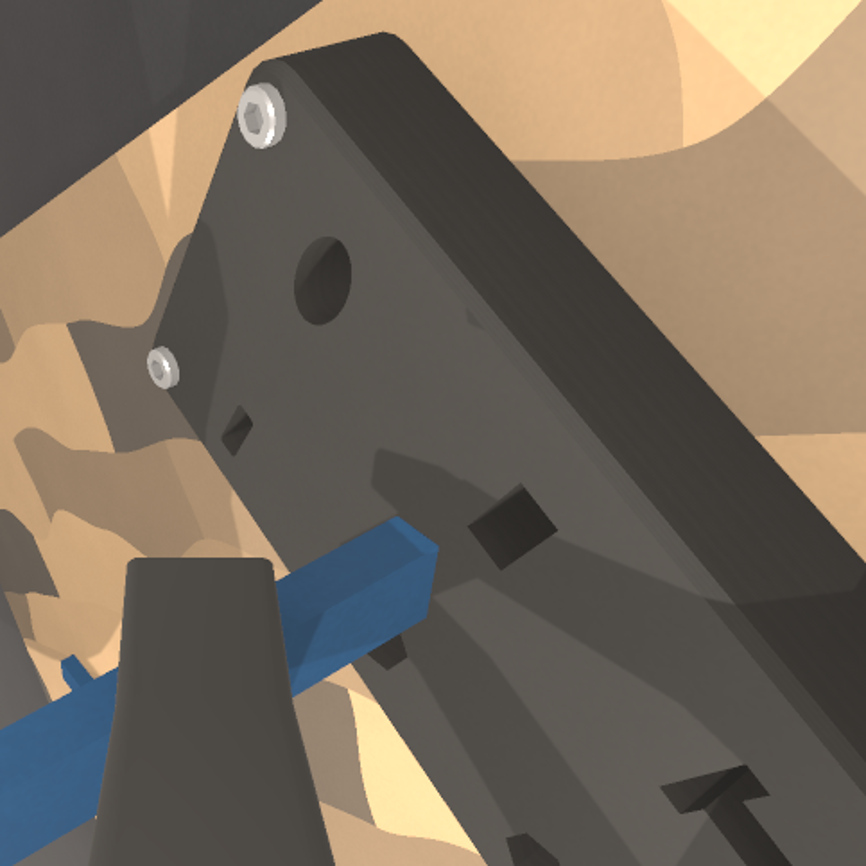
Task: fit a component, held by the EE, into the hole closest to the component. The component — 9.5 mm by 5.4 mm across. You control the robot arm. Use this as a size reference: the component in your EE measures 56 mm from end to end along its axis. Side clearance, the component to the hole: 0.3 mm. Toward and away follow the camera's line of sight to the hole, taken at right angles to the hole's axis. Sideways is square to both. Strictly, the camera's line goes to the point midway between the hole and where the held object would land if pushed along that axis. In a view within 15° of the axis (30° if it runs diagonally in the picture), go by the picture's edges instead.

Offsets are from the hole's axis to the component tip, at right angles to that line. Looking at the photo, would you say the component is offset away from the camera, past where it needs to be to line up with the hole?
No
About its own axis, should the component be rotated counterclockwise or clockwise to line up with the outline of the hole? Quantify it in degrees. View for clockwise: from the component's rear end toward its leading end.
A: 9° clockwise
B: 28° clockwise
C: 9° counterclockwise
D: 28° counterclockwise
B
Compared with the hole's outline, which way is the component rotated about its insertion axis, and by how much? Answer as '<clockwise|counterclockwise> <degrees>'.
counterclockwise 28
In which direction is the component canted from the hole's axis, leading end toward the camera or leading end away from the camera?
toward
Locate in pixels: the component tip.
x=414, y=566
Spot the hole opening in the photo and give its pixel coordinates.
x=510, y=528
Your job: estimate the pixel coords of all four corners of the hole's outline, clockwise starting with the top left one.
x=467, y=526, x=520, y=482, x=558, y=530, x=500, y=571
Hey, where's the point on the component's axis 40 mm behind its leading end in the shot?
x=48, y=774
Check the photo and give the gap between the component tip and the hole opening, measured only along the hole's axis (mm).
13.6 mm
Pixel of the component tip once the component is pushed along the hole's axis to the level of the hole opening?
x=508, y=512
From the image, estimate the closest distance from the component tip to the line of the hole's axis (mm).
1.9 mm
